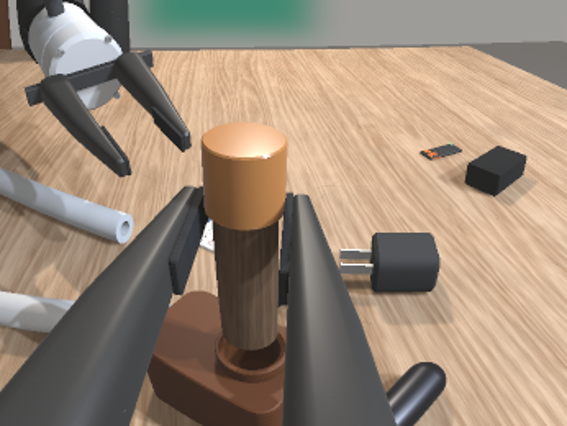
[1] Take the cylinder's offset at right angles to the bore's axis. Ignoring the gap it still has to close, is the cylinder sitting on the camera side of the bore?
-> Yes
